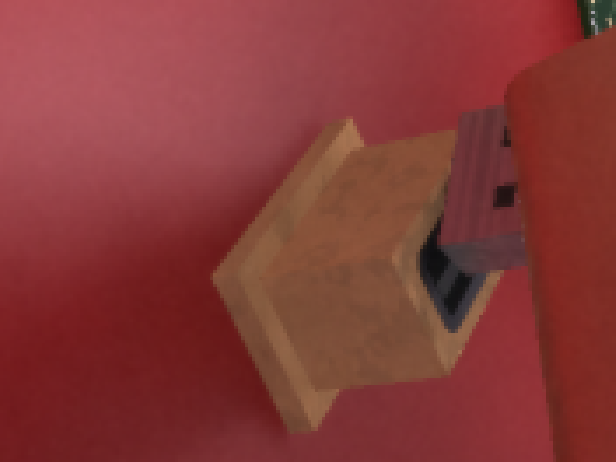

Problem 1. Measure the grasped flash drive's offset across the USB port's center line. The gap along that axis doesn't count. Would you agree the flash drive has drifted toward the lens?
Yes

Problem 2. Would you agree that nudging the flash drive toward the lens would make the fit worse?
Yes

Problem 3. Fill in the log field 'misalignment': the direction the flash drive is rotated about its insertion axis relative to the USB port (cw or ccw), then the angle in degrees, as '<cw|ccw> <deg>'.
ccw 25

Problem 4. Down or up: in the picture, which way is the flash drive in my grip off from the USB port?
up
